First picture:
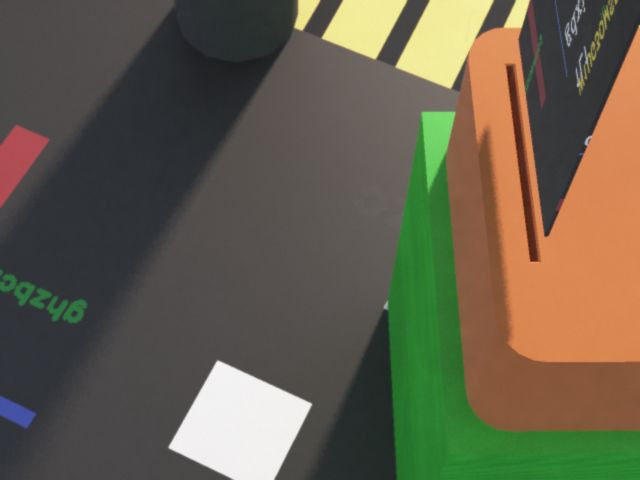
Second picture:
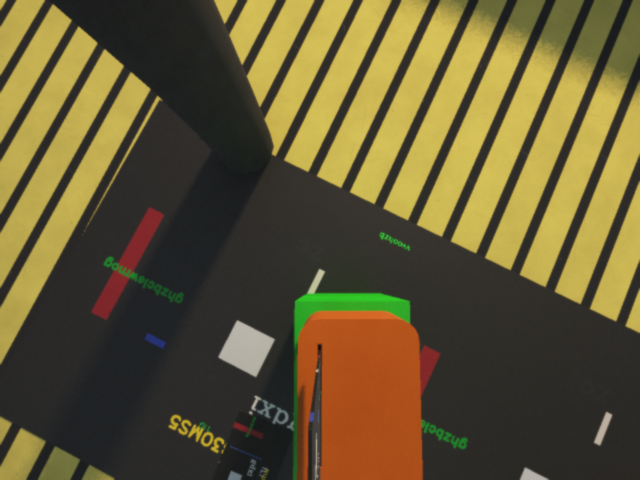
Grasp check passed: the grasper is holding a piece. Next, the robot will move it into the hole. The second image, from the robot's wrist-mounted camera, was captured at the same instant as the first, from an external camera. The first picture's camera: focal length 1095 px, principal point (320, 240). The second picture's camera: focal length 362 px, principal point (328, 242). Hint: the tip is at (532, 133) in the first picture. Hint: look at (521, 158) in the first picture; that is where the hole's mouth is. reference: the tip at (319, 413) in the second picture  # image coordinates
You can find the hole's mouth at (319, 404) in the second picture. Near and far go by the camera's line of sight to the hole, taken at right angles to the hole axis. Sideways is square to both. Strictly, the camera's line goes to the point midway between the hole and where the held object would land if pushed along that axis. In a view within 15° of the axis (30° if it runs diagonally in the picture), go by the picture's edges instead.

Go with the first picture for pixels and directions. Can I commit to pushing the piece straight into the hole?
Yes. It's lined up and straight, so slide it straight in.
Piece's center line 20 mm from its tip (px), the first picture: (550, 79)
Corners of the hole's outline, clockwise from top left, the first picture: (506, 66), (514, 66), (538, 259), (530, 259)
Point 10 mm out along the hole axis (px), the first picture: (529, 134)
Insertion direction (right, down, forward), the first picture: [-0.03, 0.48, 0.88]
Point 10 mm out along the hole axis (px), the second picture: (318, 412)
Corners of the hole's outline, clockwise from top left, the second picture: (317, 345), (321, 345), (321, 466), (316, 466)
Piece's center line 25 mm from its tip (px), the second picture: (317, 437)
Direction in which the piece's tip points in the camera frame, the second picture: [0.00, 0.10, 0.99]
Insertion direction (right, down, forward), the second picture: [0.00, 0.10, 0.99]
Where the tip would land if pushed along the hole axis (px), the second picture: (320, 404)
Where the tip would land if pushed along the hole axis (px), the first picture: (523, 158)
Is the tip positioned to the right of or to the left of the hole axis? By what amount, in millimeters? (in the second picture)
0 mm
